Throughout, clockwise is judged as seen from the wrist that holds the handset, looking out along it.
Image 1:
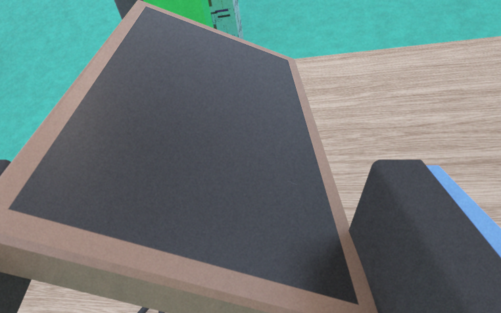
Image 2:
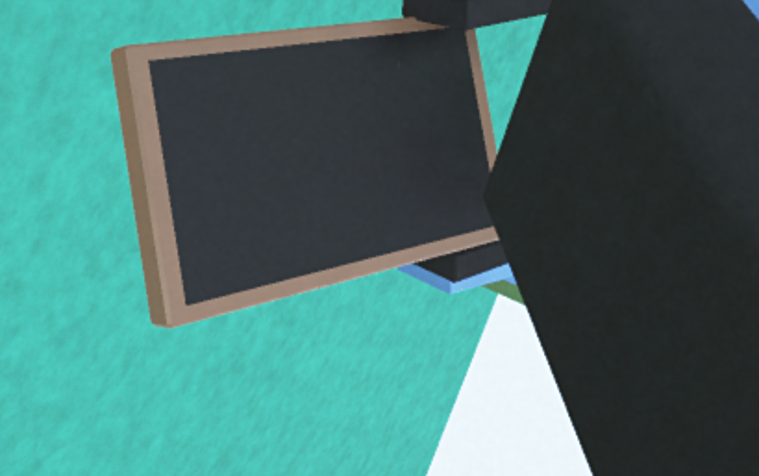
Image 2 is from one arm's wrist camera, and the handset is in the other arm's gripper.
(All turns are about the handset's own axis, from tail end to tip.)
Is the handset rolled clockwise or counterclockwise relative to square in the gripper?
Clockwise
